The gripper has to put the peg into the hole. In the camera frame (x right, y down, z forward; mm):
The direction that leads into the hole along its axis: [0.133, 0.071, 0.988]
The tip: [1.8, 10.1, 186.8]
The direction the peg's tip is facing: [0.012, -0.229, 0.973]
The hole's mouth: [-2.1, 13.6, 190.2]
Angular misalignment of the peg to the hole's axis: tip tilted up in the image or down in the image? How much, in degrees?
up, 17°

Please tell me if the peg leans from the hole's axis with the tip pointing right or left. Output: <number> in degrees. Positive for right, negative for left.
-7

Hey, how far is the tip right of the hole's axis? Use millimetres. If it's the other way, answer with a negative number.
4.4

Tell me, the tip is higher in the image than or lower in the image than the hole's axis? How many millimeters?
higher, 3.3 mm
